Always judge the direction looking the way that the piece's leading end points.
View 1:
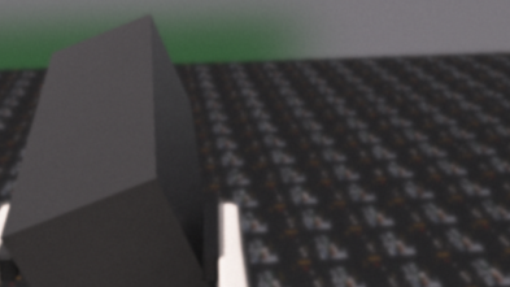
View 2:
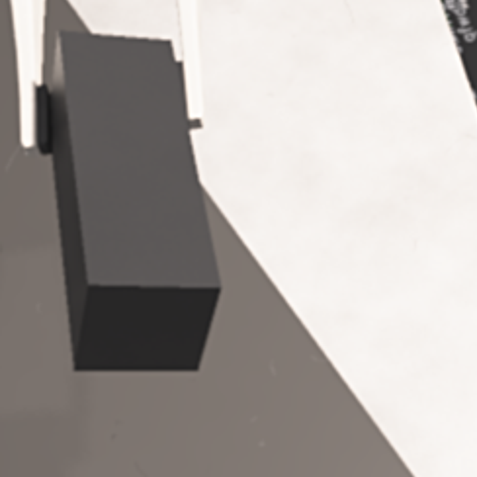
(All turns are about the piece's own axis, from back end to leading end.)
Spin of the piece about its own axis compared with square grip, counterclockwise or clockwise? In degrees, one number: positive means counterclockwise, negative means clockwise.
21.4
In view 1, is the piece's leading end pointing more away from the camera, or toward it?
Away
